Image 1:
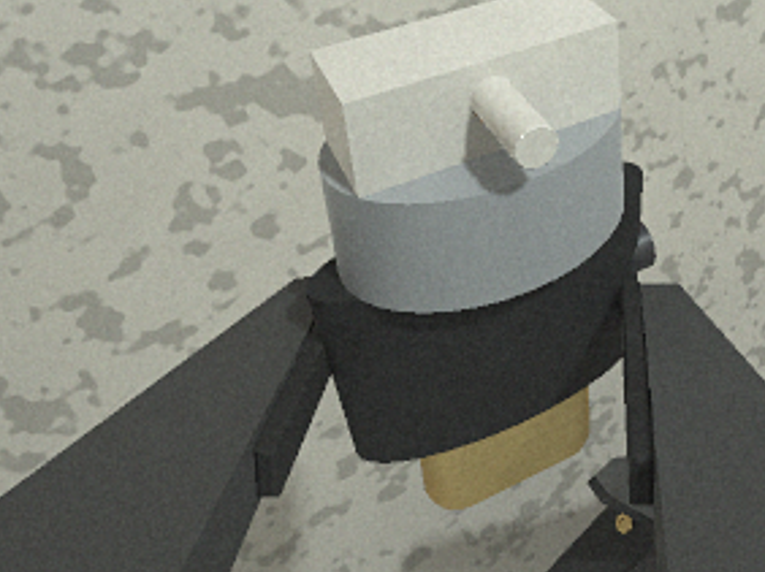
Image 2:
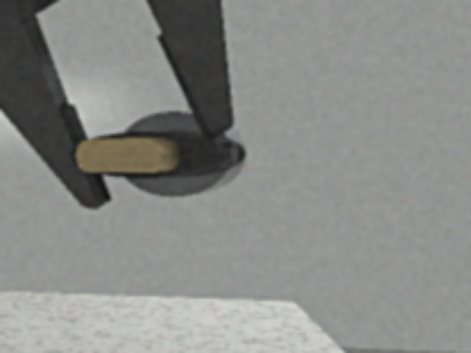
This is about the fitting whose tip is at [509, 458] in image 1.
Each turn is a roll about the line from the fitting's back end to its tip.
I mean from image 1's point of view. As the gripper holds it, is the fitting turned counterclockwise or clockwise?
Counterclockwise
